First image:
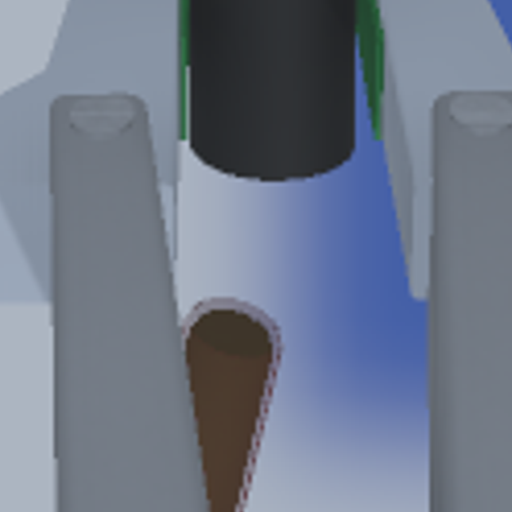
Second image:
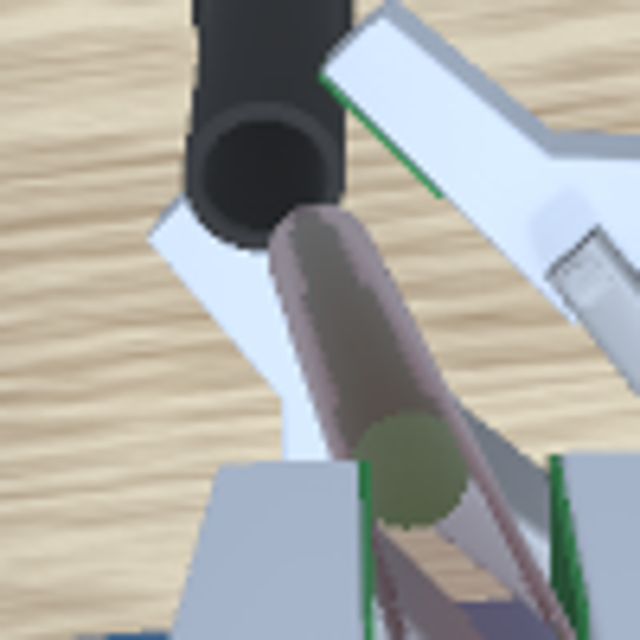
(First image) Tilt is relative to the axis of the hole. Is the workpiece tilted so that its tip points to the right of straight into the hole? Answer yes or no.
yes
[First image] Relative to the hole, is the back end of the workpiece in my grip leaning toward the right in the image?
No
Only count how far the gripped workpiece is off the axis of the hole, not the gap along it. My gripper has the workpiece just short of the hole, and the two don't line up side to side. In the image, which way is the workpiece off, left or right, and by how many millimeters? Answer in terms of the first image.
Left, 3.5 mm
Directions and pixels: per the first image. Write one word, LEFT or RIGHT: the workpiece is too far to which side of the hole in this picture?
LEFT
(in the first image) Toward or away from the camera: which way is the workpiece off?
Toward the camera
